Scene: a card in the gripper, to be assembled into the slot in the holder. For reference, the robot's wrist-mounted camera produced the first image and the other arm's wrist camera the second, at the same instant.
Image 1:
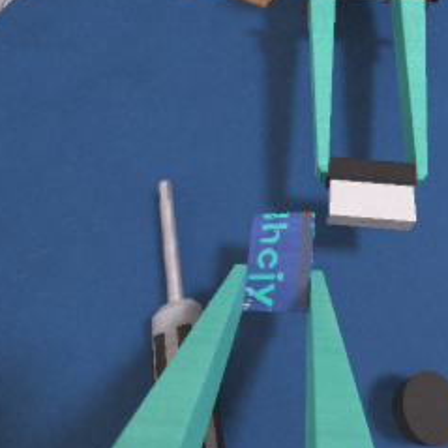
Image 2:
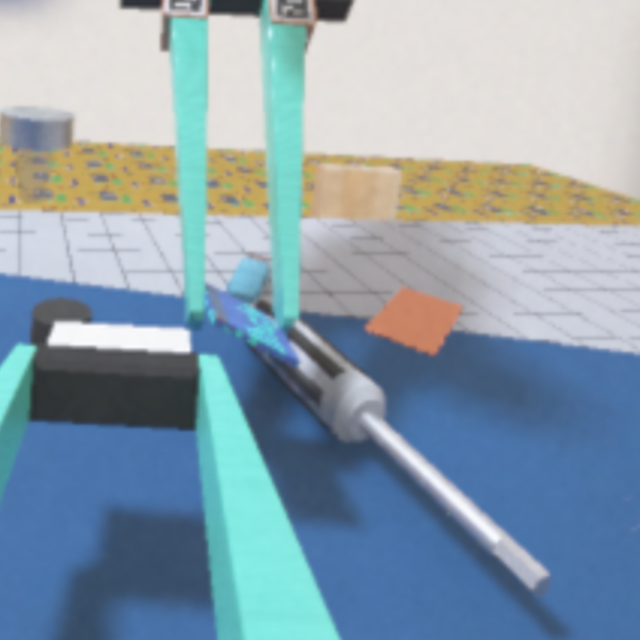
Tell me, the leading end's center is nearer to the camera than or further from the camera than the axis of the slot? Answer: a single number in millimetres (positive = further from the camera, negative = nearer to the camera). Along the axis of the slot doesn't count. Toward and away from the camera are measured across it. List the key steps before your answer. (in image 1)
Image 1: leading end at [283, 214], slot at [370, 222]
Image 2: leading end at [256, 342], slot at [121, 347]
Let g be the gap along the axis, d the offset away from image 1's camera, and s the offset to the right in image 1
s ≈ -32.9 mm
In image 1 it looks -2.5 mm out along the axis: 0.95 g + 0.32 d + 0.04 s = -2.5
In image 2 it looks 5.1 mm out along the axis: 0.41 g - 0.91 d + 0.01 s = 5.1
Solving: g = 0.7 mm, d = -5.7 mm
So: -5.7
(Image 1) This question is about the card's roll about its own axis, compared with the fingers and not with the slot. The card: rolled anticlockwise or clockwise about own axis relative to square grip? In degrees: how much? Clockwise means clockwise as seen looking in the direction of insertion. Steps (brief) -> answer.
Across its leading end, its midline runs from [255, 215] to [313, 212]
Square in the fingers, that would run from [251, 211] to [315, 216]
So it's rolled about 24° anticlockwise
So: Anticlockwise, 24°
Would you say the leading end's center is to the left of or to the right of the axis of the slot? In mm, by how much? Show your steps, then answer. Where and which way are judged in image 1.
Leading end at [283, 214], slot at [370, 222]
Gap along the axis ≈ 0.5 mm
Pushed straight in, it lands at [283, 212]
Its miss has a component of 87.1 px to the left
Scale that way ≈ 2.65 px/mm
Offset = 87.1 / 2.65 = 32.9 mm
So: Left, 32.9 mm
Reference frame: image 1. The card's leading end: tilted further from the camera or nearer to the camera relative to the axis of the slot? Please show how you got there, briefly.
If it were straight, the card would be seen about 70° from end-on
It's seen about 75° from end-on
Its back end leans 75 - 70 = 5° further from the camera, so its leading end points nearer to the camera
So: Nearer
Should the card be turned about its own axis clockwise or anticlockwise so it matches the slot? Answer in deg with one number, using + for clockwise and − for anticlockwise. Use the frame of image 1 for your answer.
25
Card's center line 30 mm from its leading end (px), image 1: [275, 304]
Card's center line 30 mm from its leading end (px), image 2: [239, 305]
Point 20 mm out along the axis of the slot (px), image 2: [125, 314]
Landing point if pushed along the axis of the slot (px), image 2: [256, 343]
